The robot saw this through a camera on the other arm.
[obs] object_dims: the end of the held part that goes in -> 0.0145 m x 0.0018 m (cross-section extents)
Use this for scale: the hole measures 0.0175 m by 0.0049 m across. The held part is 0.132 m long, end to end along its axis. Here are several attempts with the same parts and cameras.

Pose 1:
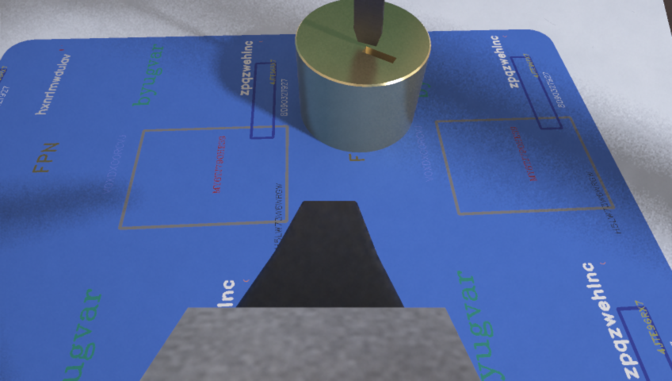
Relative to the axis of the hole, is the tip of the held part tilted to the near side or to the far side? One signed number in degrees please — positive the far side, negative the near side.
4.1
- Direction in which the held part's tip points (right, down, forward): [0.03, 0.48, 0.87]

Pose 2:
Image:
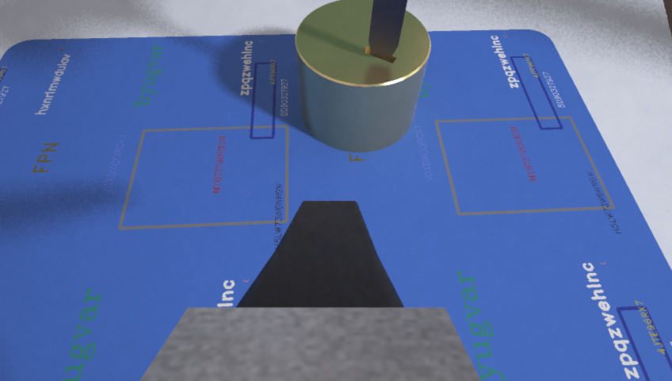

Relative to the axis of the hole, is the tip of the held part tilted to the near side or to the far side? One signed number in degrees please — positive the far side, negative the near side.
5.3
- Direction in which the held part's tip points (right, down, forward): [-0.02, 0.46, 0.89]

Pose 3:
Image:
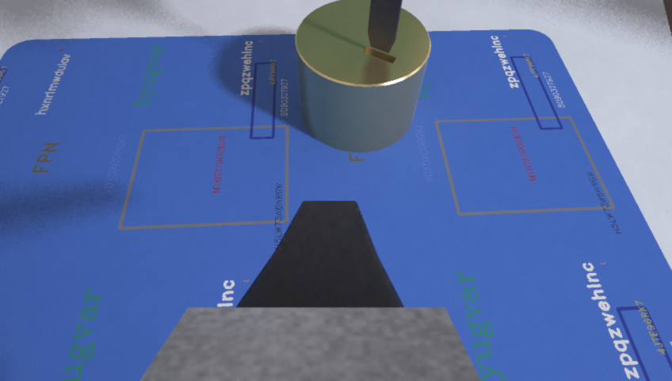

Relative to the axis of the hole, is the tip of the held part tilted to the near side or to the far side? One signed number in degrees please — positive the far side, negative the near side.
0.0
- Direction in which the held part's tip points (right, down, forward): [-0.02, 0.54, 0.84]

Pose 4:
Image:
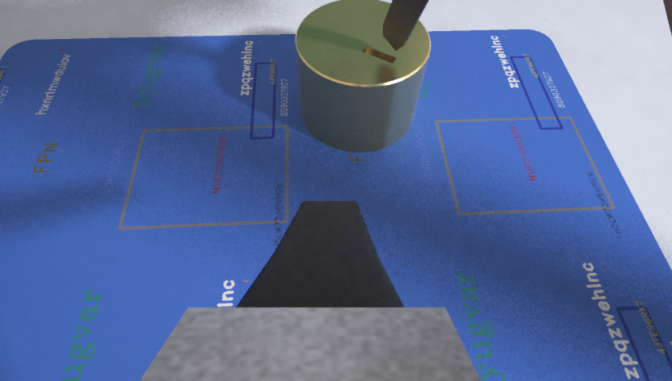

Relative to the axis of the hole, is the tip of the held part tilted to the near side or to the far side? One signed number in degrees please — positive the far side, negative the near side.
21.7
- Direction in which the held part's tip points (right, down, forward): [-0.11, 0.17, 0.98]

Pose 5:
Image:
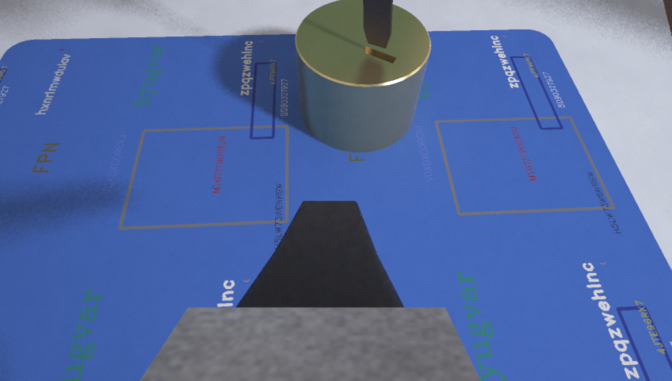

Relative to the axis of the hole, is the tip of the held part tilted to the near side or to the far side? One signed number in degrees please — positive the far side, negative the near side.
-3.6
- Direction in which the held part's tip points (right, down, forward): [0.07, 0.60, 0.80]

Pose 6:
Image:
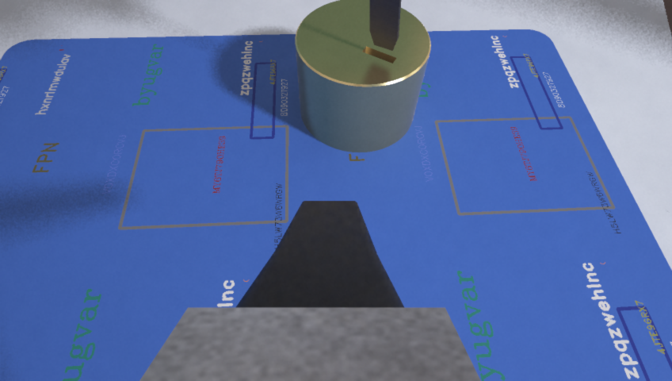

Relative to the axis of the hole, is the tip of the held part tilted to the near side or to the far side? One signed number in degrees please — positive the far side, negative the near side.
3.5
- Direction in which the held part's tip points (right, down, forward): [0.07, 0.50, 0.86]
